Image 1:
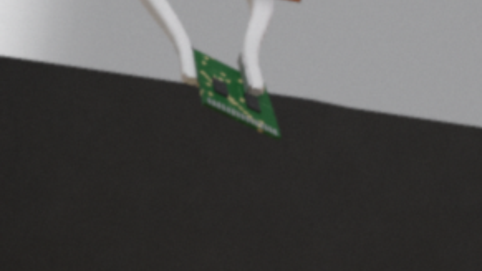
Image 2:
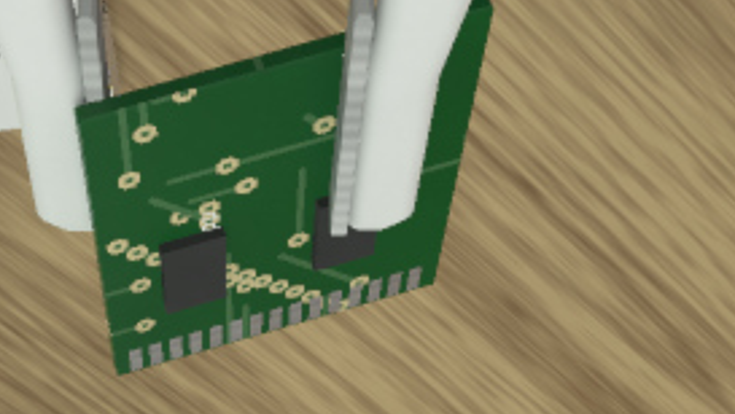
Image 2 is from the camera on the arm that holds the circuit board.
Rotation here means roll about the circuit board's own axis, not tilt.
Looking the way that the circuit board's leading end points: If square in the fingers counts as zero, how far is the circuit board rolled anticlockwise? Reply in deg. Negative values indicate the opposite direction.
+18
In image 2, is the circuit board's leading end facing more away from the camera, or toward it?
Away
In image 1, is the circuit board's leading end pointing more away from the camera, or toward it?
Toward
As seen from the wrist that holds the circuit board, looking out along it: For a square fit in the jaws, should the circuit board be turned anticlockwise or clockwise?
Clockwise
